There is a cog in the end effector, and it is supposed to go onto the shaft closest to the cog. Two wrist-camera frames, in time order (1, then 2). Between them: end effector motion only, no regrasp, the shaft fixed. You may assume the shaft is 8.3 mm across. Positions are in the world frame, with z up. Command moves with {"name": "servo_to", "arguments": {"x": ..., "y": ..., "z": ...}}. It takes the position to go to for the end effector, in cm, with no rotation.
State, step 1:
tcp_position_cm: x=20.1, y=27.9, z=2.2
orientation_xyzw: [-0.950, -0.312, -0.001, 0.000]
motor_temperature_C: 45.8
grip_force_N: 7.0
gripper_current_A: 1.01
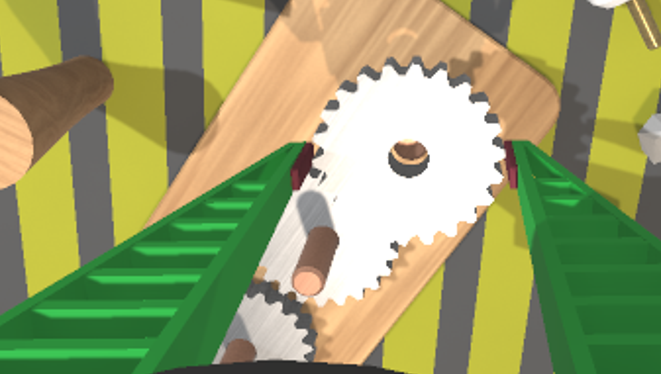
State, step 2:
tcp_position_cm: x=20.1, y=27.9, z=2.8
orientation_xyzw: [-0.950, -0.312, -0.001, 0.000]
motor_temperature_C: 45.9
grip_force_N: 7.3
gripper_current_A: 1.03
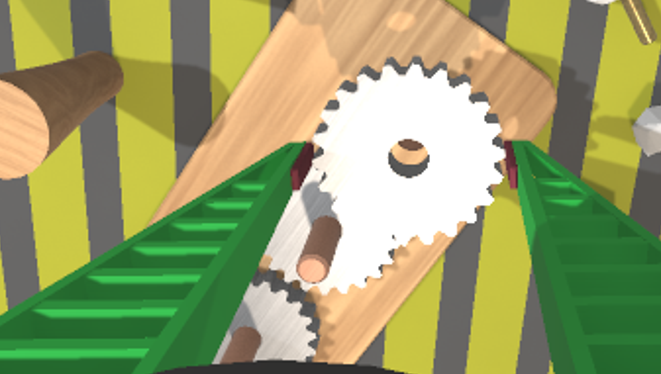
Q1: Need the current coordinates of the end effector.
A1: x=20.1, y=27.9, z=2.8
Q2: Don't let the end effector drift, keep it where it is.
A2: {"name": "servo_to", "arguments": {"x": 20.1, "y": 27.9, "z": 2.8}}
